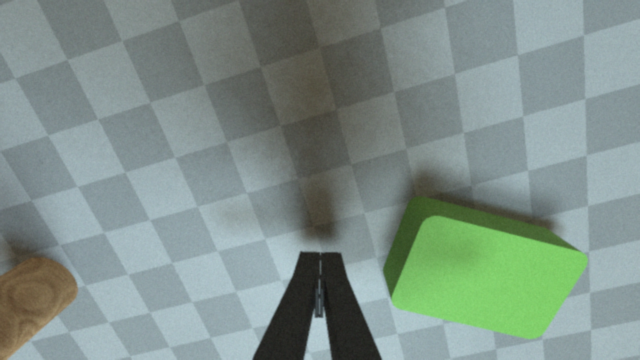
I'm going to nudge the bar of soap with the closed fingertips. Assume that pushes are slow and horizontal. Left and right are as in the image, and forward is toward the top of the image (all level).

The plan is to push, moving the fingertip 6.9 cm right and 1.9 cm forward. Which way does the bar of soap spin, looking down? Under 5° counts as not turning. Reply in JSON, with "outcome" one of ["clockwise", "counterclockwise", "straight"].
{"outcome": "clockwise"}
